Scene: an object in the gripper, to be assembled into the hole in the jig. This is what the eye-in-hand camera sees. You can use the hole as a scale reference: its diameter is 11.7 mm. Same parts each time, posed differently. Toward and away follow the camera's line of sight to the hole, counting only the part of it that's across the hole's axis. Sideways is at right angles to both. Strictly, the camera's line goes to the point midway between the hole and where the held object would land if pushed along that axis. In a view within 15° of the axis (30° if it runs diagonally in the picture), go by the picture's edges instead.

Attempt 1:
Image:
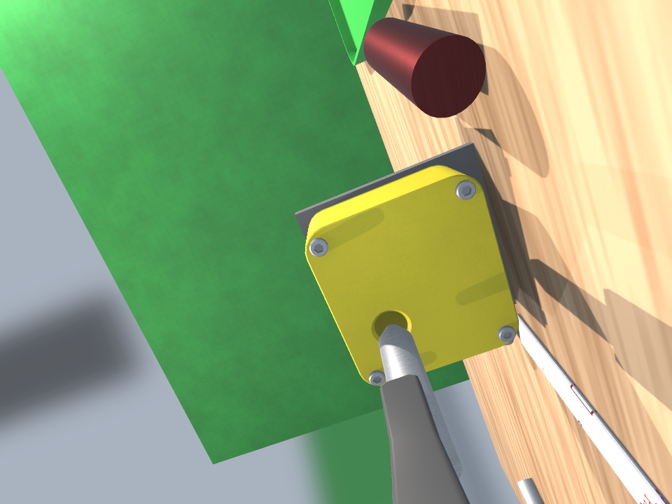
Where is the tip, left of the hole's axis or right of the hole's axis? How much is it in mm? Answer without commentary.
0.0 mm

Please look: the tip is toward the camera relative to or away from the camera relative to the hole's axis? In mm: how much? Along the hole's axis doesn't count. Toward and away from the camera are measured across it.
0.0 mm

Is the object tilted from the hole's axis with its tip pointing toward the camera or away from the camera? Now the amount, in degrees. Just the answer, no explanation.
0°

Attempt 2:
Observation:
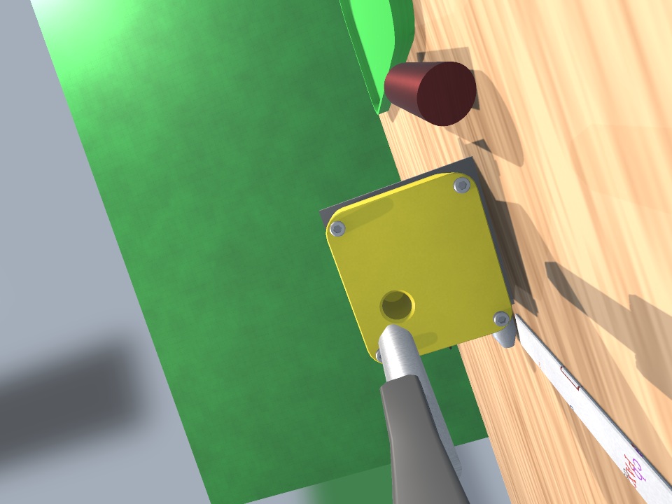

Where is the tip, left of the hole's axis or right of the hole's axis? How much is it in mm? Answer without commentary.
Left, 4.2 mm

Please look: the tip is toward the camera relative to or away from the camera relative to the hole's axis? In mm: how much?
Away, 0.4 mm

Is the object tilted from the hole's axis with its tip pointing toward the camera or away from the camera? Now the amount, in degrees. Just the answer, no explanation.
Toward, 9°

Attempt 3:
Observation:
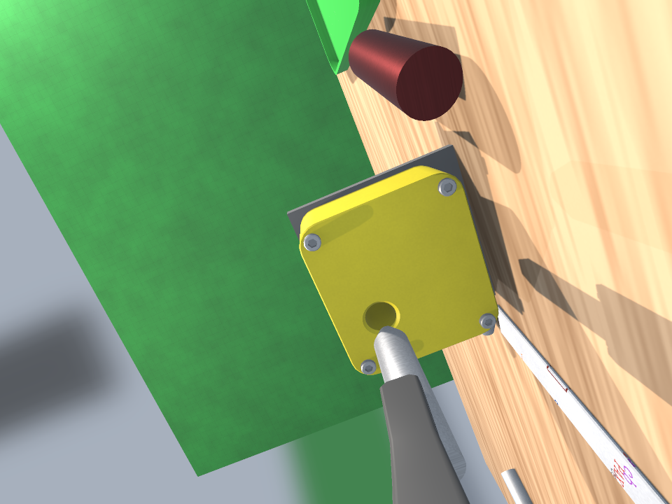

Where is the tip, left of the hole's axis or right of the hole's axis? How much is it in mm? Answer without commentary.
0.0 mm

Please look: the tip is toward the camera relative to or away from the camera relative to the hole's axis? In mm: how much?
Away, 0.1 mm

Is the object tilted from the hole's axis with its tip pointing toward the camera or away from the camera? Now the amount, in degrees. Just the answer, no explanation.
0°

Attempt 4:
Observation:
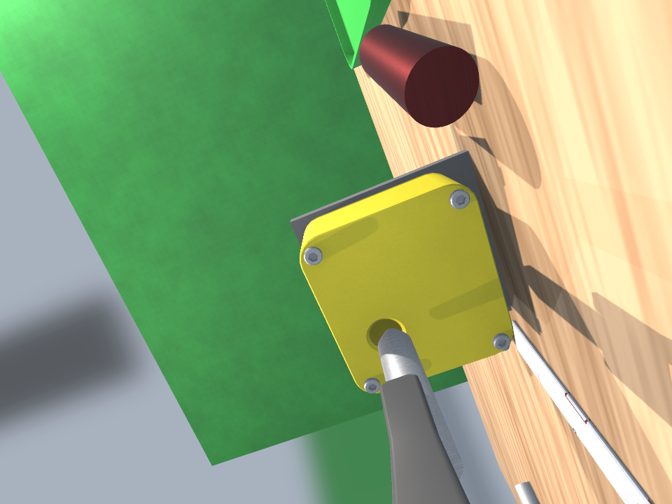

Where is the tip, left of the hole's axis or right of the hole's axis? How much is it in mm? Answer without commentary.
Right, 1.8 mm

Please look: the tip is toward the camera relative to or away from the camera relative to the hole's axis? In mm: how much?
Toward, 0.6 mm

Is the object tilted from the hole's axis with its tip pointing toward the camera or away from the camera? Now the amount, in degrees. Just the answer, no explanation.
Away, 2°

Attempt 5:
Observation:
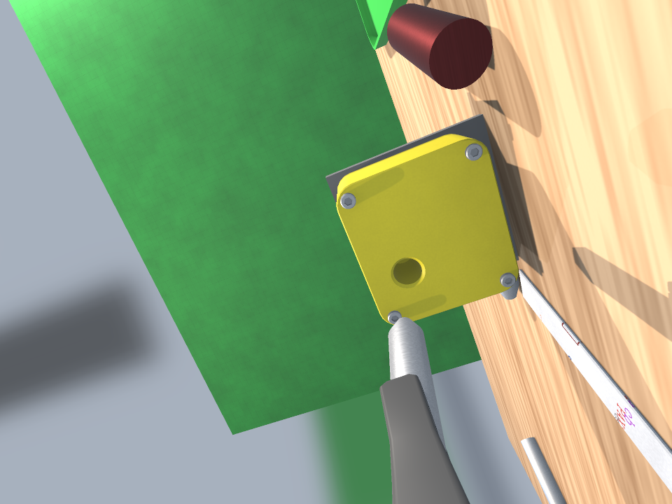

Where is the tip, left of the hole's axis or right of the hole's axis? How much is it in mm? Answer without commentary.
Left, 7.0 mm

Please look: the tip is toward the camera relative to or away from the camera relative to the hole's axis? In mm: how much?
Away, 3.0 mm

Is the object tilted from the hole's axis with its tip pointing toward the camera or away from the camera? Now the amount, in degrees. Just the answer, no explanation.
Toward, 1°

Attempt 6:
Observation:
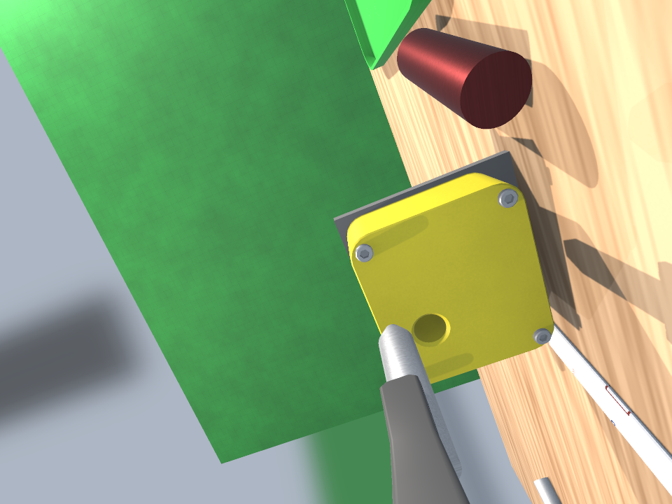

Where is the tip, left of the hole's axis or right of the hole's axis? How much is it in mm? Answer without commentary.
Left, 12.5 mm

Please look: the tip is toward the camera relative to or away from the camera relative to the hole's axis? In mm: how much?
Toward, 8.5 mm

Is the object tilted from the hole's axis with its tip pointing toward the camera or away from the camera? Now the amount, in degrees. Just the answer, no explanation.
0°

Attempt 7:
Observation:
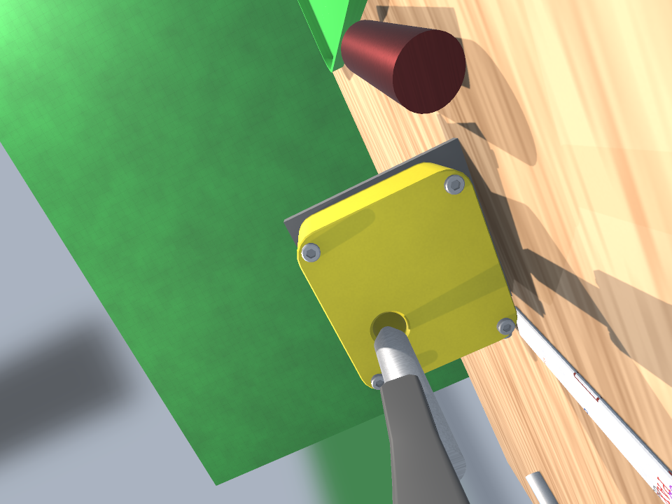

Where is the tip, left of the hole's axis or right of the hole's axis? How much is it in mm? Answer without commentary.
Left, 1.5 mm

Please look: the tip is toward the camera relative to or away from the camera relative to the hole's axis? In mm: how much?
Away, 1.0 mm

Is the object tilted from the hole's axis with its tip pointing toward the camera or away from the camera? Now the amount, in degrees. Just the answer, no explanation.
0°
